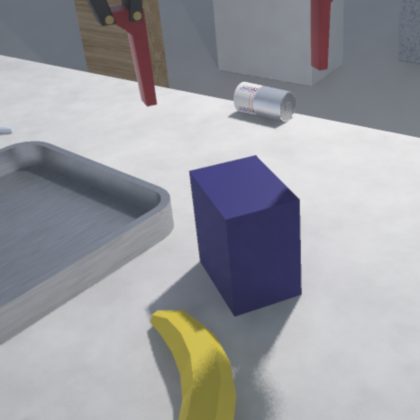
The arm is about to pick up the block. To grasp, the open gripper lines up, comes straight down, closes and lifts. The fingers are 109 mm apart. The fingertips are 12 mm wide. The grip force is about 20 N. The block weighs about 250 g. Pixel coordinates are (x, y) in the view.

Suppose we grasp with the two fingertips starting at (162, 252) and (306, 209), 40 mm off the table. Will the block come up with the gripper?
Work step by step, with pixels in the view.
Way in: clear.
The fingers overlap it by 37 mm from their tips.
Width at the pads: 50 mm
Once gripped, the pads press on it head-on.
Weight: about 250 g
Center of mass: (245, 232), 4 mm horizontally from the middle of where it's gripped
The pads can hold that.
Answer: Yes
